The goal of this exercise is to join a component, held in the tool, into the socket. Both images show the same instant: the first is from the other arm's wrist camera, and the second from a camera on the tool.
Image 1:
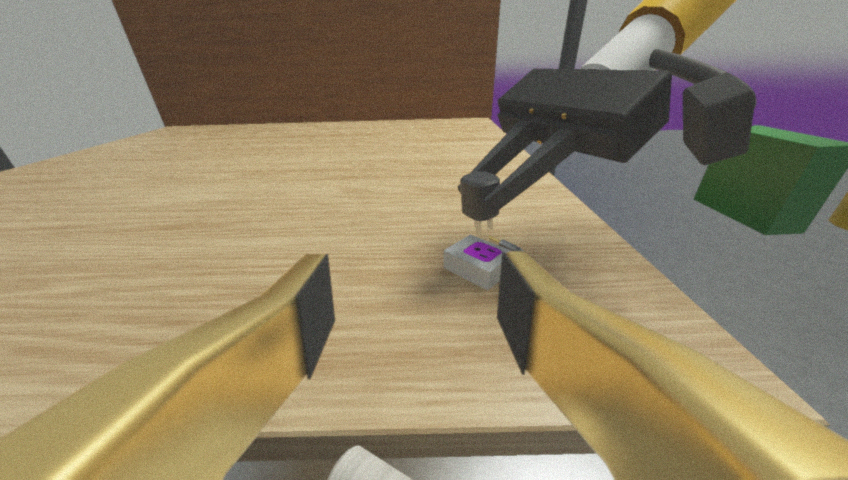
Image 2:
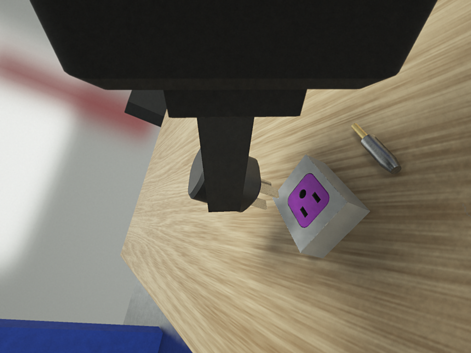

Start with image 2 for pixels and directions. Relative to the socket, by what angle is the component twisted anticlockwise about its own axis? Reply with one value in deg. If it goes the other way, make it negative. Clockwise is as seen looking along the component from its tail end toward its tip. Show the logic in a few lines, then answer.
Across its tip, its midline runs from [264, 199] to [277, 186]
Matched to the socket, that would run from [265, 201] to [276, 184]
So it's rolled about 15° clockwise
So: -15
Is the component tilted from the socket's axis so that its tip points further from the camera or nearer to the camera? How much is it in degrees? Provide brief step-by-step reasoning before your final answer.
If it were straight, the component would be seen about 55° from end-on
It's seen about 60° from end-on
Its tail end leans 60 - 55 = 5° further from the camera, so its tip points nearer to the camera
So: 5° nearer
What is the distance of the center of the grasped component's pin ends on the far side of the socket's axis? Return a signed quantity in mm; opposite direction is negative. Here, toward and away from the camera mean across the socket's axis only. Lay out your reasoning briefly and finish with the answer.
Image 2: tip at [270, 192], socket at [306, 199]
Image 1: tip at [480, 228], socket at [482, 251]
Let g be the gap along the axis, d the offset away from image 2's camera, and s the offset downward in image 2
s ≈ 3.7 mm
In image 2 it looks 20.9 mm out along the axis: 0.74 g + 0.67 d - 0.01 s = 20.9
In image 1 it looks -3.3 mm across the axis (right is positive): -1.0 d - 0.09 s = -3.3
Solving: g = 25.6 mm, d = 3.0 mm
So: 3.0
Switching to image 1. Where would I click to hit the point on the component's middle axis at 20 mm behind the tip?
[480, 208]
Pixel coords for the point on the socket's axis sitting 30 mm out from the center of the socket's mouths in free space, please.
[484, 223]
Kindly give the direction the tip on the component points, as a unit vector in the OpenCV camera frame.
[0.11, 0.86, 0.50]
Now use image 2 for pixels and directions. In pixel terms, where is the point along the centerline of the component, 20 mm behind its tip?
[242, 183]
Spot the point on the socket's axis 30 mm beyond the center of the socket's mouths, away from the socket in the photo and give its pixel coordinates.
[269, 186]
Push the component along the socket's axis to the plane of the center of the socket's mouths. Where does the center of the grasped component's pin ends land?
[301, 203]
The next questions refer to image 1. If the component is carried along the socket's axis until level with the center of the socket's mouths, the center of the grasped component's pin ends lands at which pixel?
[478, 252]
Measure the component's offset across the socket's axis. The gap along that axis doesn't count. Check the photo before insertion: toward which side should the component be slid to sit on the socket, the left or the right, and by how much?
The right, 3.3 mm
